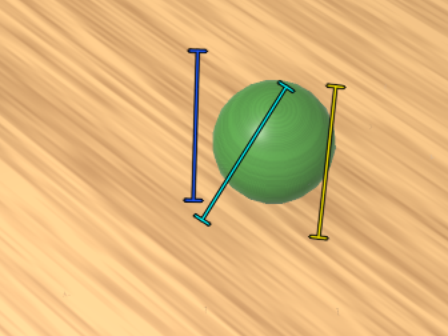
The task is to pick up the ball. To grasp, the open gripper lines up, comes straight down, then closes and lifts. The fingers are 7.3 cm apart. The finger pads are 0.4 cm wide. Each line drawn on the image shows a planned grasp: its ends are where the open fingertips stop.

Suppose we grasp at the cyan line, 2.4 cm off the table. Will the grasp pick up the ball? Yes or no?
Yes
